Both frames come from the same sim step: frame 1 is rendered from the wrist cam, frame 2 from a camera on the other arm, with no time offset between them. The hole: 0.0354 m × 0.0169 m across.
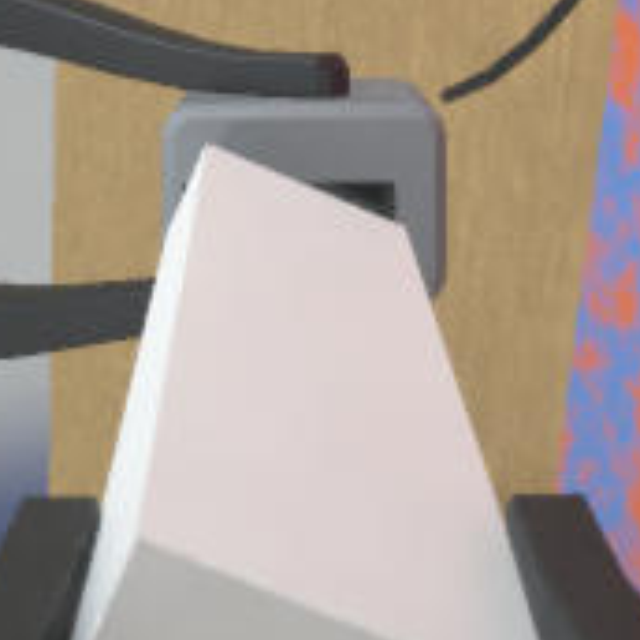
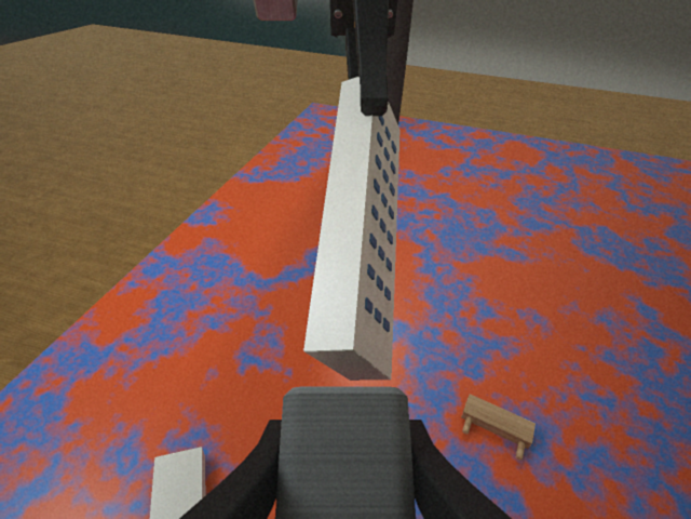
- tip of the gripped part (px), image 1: (286, 230)
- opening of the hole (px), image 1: (288, 233)
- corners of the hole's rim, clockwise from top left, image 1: (181, 182), (395, 181), (395, 284), (182, 285)
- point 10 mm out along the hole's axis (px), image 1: (288, 246)
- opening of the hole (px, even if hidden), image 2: (359, 398)
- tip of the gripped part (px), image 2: (350, 367)
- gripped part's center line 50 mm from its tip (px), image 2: (361, 235)
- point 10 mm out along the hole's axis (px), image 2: (358, 365)
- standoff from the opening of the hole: 9.5 mm
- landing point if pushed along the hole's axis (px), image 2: (351, 398)
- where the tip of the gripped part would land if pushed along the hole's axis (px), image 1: (286, 218)

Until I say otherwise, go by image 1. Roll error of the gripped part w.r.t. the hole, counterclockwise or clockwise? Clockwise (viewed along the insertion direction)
clockwise

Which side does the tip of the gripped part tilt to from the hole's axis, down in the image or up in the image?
up

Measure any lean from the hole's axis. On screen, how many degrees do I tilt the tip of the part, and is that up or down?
5°, down

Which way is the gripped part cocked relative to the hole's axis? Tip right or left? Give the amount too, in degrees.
left, 1°

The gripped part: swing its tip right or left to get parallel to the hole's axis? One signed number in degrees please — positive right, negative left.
1

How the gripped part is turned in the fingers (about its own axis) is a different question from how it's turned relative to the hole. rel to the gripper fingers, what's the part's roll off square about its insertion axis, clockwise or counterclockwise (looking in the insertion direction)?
clockwise

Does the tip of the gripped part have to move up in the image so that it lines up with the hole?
no

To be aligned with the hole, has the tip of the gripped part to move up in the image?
no

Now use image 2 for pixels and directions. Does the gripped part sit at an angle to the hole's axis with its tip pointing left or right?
left

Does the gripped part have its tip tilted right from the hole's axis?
no
